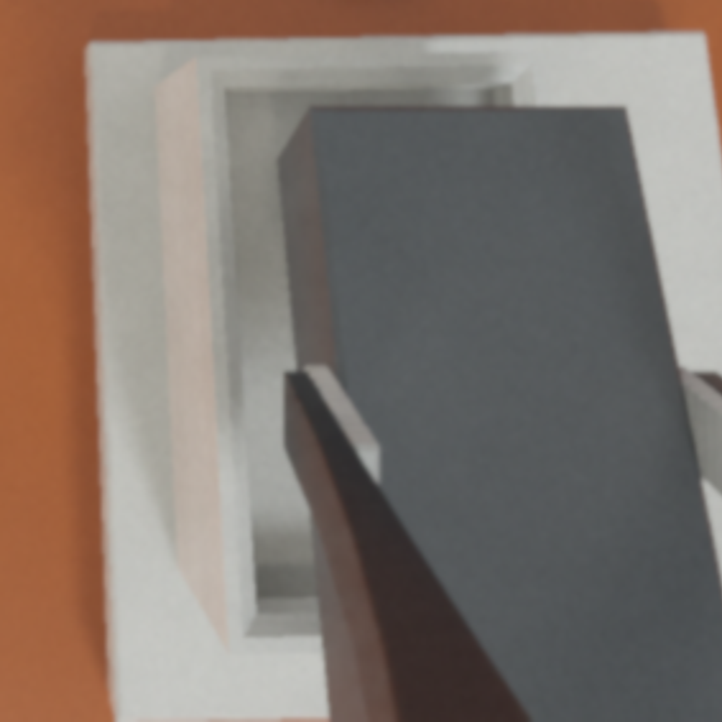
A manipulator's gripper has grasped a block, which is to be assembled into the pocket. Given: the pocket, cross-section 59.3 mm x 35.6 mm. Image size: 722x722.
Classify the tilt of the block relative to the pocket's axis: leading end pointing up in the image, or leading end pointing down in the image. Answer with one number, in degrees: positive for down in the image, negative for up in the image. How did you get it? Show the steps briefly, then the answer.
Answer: Leading end at x=452, y=420
20 mm back along its center line: x=507, y=395
If it were straight, that would be at x=515, y=446
The difference has a component of 45.1 px up in the image
At about 10.81 px/mm, that's 45.1 / 10.81 = 4.2 mm
Its rear end leans asin(4.2 / 20) = 12° that way, so its leading end points down in the image
=> 12
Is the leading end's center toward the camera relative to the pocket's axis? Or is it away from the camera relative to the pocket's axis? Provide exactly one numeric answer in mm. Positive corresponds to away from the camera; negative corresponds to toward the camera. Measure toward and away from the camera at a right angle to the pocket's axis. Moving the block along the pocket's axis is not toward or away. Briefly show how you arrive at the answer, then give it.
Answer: Leading end at x=452, y=420, pocket at x=393, y=338
Gap along the axis ≈ 13.7 mm
Pushed straight in, it lands at x=417, y=405
Its miss has a component of 39.4 px away from the camera
Scale that way ≈ 8.79 px/mm
Offset = 39.4 / 8.79 = 4.5 mm
=> 4.5
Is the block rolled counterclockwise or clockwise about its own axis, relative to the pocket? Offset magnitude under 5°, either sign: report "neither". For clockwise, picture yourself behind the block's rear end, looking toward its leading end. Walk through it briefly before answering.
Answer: Across its leading end, its midline runs from x=418, y=166 to x=493, y=717
Matched to the pocket, that would run from x=414, y=166 to x=498, y=717
So it's rolled about 1° clockwise
=> neither
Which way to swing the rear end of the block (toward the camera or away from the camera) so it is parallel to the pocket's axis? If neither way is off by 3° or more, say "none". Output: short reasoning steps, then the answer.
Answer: Leading end at x=452, y=420
20 mm back along its center line: x=507, y=395
If it were straight, that would be at x=515, y=446
The difference has a component of 17.2 px toward the camera
At about 10.77 px/mm, that's 17.2 / 10.77 = 1.6 mm
Its rear end leans asin(1.6 / 20) = 5° that way, so its leading end points away from the camera
=> away
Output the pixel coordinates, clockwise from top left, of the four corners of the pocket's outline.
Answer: x=227, y=86, x=517, y=81, x=574, y=612, x=259, y=617
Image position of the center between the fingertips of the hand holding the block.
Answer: x=493, y=403
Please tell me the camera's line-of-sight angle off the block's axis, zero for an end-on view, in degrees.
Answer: 17
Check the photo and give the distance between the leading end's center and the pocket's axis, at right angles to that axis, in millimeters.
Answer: 7.8
